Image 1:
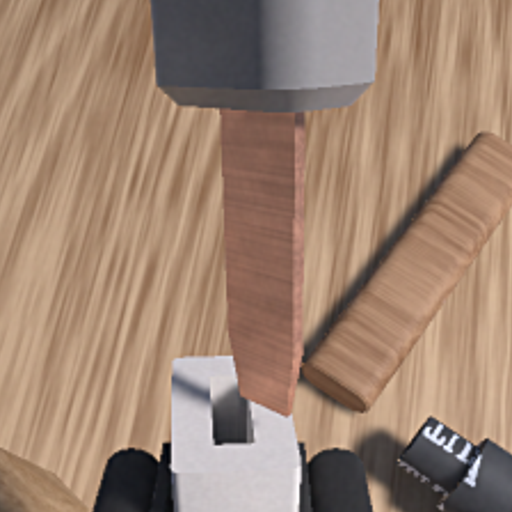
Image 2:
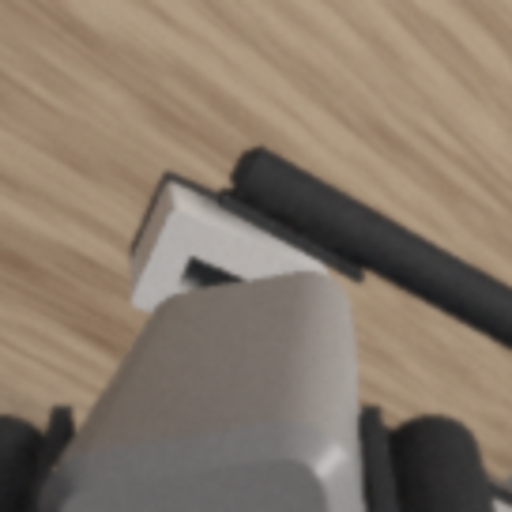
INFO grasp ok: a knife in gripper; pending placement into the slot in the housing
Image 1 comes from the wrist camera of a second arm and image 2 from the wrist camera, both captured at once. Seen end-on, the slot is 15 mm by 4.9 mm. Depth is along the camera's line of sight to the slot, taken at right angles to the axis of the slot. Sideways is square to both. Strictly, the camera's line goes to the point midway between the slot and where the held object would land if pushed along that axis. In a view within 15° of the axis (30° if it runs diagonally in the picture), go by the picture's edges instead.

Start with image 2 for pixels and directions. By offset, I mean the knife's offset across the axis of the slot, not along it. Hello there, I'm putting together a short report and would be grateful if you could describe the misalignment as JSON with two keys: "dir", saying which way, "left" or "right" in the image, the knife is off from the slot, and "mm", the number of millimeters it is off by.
{"dir": "right", "mm": 5}
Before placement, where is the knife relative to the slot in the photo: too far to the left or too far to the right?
It's too far to the right.
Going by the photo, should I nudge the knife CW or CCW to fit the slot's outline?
Nudge it 36° CW.
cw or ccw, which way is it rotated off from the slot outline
ccw
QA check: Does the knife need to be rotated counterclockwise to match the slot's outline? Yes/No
No
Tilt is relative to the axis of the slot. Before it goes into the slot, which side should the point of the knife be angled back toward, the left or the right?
It should be angled back toward the left.
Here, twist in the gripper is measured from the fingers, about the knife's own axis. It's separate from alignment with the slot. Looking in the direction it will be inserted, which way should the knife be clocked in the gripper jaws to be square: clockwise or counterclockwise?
Clockwise
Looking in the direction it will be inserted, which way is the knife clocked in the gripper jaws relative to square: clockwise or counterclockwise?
Counterclockwise
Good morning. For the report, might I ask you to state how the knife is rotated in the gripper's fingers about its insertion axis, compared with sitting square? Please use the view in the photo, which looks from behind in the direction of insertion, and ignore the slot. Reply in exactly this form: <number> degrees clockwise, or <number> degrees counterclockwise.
11 degrees counterclockwise
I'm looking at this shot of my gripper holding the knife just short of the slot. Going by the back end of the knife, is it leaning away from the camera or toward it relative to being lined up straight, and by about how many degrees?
Toward the camera, 6°
